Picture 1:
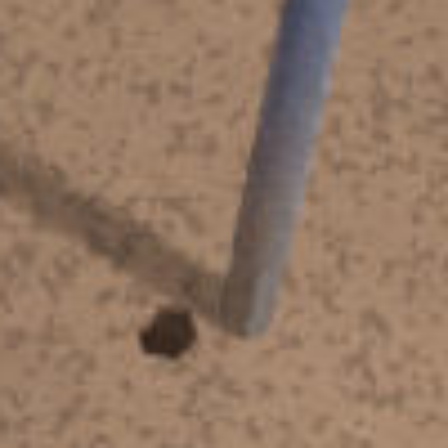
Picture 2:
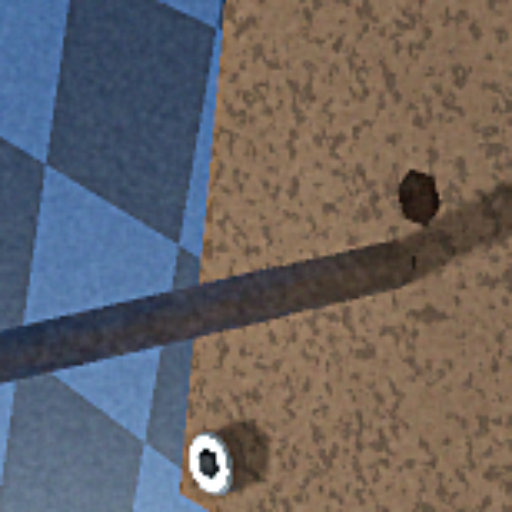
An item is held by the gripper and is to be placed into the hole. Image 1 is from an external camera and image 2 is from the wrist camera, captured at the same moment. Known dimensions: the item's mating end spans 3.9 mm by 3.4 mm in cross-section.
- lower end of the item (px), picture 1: (245, 316)
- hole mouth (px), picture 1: (166, 331)
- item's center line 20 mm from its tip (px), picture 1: (278, 171)
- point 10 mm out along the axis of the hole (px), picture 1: (167, 256)
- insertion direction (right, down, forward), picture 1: [0.01, 0.54, 0.84]
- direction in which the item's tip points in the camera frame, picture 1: [-0.08, 0.51, 0.86]
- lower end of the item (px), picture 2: (400, 263)
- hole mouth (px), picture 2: (418, 197)
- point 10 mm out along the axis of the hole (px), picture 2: (301, 218)
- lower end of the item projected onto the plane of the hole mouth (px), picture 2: (403, 262)
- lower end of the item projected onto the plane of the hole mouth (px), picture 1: (245, 319)

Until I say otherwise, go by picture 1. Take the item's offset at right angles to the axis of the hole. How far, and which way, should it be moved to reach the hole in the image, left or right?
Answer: 5 mm left

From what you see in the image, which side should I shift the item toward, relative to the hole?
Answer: The left

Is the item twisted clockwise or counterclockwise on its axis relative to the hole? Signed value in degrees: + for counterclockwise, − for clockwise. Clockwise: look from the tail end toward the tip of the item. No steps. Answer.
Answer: -20.9

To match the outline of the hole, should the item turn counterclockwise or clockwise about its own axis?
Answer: counterclockwise

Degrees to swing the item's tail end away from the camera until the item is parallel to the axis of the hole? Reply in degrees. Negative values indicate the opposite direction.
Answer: 1.5

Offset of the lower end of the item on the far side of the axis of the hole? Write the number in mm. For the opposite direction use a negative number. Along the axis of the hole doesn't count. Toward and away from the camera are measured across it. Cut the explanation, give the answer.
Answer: 1

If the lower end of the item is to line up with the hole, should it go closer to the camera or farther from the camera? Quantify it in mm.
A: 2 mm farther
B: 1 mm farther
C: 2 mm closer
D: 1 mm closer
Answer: D

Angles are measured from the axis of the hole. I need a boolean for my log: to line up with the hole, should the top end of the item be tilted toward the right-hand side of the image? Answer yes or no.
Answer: no

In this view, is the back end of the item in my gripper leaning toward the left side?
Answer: No

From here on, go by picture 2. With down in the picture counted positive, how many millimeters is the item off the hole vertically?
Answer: 5 mm

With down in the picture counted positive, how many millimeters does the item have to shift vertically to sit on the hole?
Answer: -5 mm
